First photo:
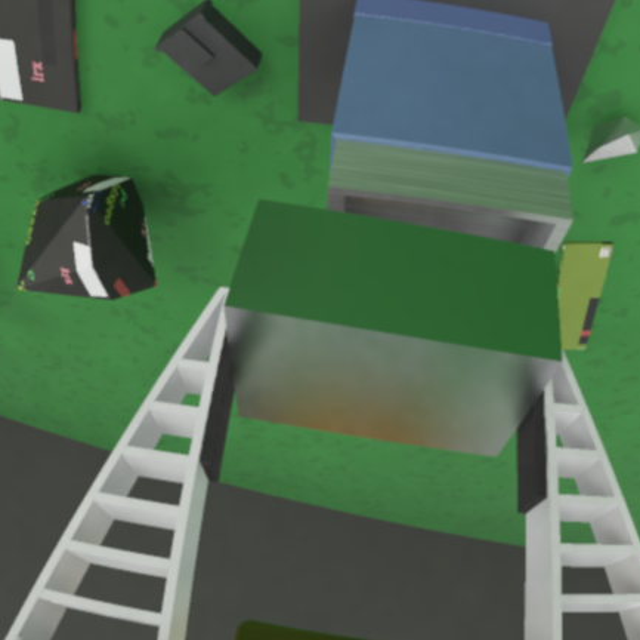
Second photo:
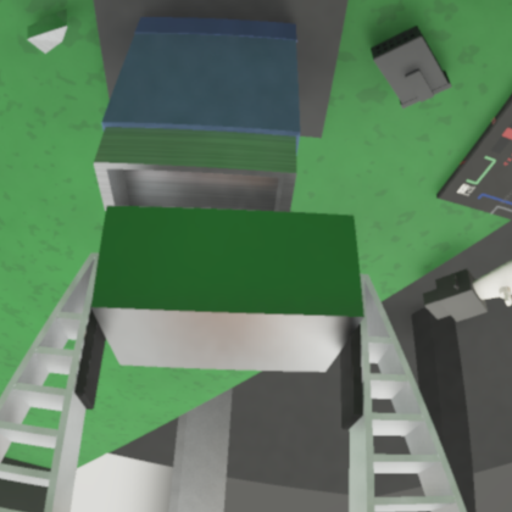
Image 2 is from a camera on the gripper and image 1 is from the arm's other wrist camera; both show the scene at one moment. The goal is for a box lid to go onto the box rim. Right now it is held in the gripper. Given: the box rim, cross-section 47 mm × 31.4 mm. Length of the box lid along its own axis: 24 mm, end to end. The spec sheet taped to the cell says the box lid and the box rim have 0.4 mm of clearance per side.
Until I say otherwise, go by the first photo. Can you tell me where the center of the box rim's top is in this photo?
(439, 250)
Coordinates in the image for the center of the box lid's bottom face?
(393, 287)
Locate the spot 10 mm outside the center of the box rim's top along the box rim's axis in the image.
(438, 291)
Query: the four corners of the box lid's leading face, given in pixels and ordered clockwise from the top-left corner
(259, 197), (554, 249), (498, 359), (262, 320)
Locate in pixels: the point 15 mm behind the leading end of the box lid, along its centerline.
(385, 352)
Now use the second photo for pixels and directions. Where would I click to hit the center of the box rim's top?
(195, 210)
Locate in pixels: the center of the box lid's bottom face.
(227, 251)
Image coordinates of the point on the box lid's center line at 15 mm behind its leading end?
(226, 309)
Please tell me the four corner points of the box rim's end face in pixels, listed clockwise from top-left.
(93, 162), (296, 173), (282, 253), (113, 242)
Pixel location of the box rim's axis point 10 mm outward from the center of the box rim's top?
(190, 242)
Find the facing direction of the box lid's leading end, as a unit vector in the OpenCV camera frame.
[0.02, -0.90, 0.44]
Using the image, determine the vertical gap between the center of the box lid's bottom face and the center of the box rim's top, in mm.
11.0
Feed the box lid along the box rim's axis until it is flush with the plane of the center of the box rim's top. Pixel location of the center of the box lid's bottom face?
(230, 215)
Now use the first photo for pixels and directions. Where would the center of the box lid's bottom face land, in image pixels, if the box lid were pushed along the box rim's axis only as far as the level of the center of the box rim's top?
(397, 242)
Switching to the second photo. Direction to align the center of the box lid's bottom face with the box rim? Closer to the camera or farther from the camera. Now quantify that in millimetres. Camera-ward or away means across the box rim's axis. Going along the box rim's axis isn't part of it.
0.5 mm closer
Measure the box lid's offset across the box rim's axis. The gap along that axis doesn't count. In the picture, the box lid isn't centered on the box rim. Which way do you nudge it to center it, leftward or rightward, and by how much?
Leftward, 9.0 mm
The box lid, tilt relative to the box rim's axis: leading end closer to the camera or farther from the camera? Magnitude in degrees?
6 degrees closer
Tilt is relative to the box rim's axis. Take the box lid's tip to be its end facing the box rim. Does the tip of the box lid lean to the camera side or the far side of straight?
It leans to the camera side, by 6°.
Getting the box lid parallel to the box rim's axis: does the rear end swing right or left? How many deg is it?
3 degrees left
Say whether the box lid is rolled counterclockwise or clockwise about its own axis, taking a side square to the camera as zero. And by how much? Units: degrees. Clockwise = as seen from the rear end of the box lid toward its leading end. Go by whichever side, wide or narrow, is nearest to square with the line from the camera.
1 degree clockwise
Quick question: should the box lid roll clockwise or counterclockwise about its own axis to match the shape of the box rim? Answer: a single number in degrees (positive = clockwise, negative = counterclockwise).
-1
